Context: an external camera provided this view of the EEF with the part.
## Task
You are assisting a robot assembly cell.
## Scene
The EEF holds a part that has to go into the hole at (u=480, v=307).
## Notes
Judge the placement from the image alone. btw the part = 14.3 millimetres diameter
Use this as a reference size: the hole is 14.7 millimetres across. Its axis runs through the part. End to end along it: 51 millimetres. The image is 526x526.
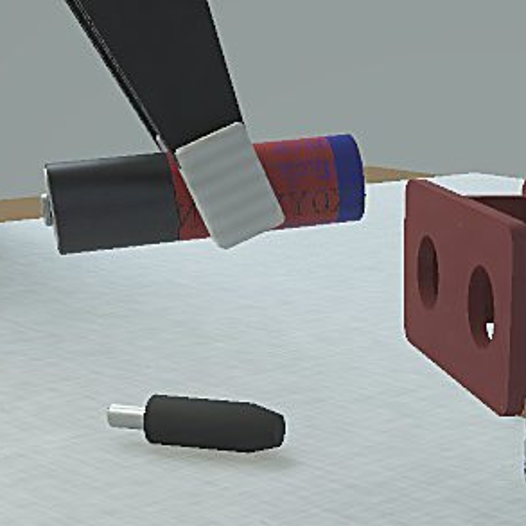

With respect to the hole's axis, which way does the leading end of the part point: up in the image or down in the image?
up
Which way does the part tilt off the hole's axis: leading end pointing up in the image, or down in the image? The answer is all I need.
up
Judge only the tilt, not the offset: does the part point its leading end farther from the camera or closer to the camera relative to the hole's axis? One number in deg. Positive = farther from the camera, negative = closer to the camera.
-0.8
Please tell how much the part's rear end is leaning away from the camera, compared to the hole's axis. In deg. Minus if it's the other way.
0.8
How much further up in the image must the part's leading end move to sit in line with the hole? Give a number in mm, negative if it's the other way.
-22.3
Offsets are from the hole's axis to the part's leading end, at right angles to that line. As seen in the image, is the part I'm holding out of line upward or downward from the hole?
upward
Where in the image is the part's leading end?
(355, 177)
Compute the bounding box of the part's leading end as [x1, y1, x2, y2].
[345, 133, 366, 220]
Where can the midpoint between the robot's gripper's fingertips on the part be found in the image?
(237, 220)
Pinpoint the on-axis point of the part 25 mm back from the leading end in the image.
(207, 193)
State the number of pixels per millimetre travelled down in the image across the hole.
5.8
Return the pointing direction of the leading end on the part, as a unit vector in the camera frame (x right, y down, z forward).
[0.95, -0.17, 0.27]
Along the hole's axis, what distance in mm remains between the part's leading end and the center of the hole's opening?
20.2 mm
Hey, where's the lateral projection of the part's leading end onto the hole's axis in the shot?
(366, 312)
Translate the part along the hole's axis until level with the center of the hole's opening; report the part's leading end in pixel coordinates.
(470, 176)
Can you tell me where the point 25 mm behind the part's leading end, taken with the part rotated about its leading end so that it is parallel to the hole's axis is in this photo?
(206, 178)
